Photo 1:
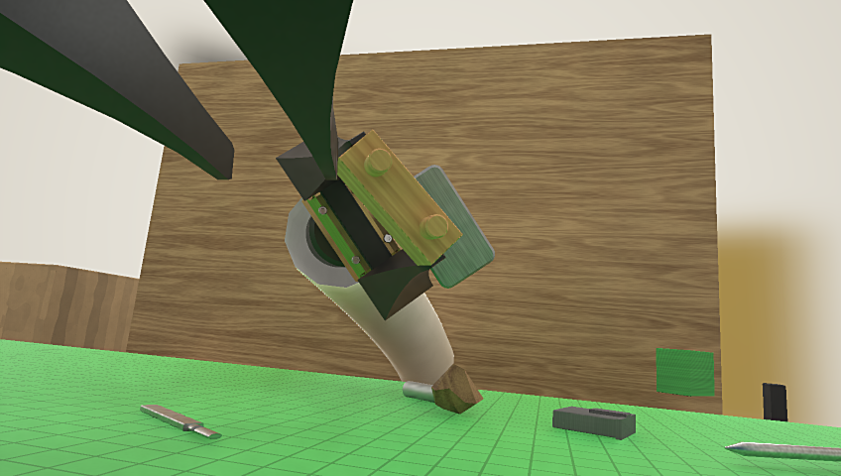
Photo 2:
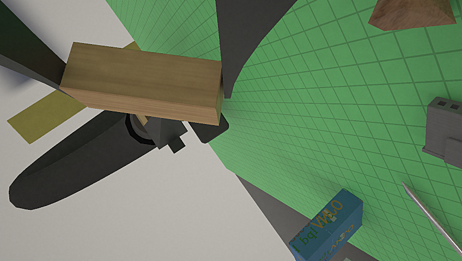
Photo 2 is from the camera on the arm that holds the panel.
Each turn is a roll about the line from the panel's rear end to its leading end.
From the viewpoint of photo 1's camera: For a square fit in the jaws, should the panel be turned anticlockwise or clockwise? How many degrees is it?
8 degrees clockwise
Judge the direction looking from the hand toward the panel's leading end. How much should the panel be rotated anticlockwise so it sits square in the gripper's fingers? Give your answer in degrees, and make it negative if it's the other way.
8
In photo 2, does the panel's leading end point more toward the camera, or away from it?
Away
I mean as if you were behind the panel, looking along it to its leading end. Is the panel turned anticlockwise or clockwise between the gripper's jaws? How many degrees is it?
8 degrees clockwise
